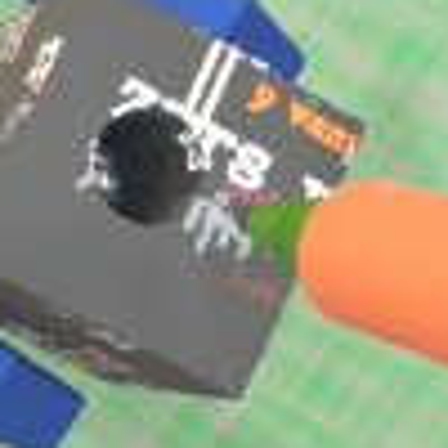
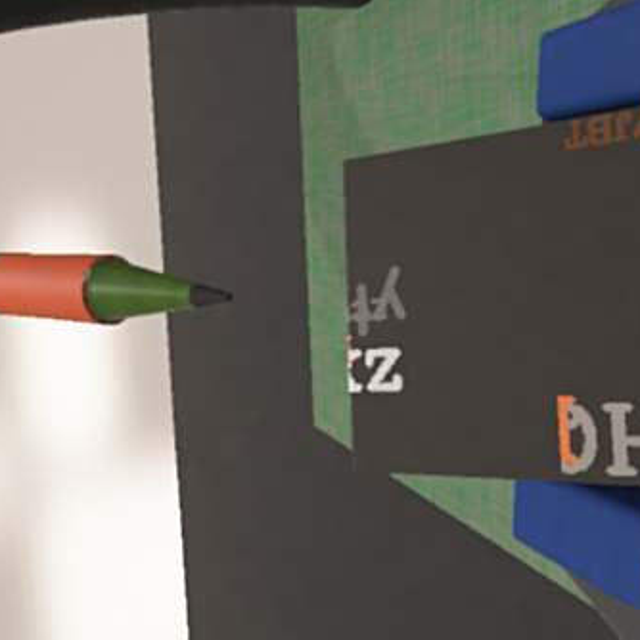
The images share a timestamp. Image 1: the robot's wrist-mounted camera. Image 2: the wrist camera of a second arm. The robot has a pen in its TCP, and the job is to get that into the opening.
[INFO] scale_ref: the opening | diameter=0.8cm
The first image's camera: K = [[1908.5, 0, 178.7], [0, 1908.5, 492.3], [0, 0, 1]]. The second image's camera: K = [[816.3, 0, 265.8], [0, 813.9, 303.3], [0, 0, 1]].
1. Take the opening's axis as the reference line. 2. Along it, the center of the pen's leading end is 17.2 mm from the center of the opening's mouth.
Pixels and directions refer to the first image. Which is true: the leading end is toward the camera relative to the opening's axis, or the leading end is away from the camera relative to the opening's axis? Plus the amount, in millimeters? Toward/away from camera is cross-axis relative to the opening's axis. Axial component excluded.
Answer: Toward, 1.0 mm
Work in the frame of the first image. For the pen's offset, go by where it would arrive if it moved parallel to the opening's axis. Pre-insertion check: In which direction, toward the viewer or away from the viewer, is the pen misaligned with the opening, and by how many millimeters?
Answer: Toward the viewer, 1.0 mm
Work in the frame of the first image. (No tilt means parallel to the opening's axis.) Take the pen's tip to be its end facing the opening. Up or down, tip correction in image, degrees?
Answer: Down 10°
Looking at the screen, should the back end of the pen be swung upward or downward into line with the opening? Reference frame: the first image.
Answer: upward
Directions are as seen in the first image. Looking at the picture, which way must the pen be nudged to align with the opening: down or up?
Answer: Up
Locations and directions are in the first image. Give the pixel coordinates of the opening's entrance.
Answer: [150, 165]
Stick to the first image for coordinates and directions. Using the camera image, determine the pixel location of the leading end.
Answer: [235, 215]
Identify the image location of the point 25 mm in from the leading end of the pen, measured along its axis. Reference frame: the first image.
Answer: [443, 276]
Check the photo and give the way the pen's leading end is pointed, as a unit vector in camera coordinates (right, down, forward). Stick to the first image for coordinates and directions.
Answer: [-0.37, -0.25, 0.90]
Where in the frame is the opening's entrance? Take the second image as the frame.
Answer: [400, 329]
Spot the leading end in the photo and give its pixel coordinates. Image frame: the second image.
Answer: [230, 297]
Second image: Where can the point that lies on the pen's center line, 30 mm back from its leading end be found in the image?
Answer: [37, 285]
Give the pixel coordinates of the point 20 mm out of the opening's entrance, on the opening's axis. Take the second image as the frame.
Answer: [195, 339]
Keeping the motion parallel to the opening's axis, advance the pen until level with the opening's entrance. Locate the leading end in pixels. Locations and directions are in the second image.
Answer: [406, 282]
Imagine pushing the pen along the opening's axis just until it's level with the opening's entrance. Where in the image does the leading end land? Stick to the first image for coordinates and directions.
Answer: [148, 228]
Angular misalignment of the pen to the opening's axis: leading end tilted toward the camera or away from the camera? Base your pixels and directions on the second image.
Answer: Toward
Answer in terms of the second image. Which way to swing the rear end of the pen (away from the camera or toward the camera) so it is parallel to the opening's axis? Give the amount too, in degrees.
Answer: Toward, 8 degrees
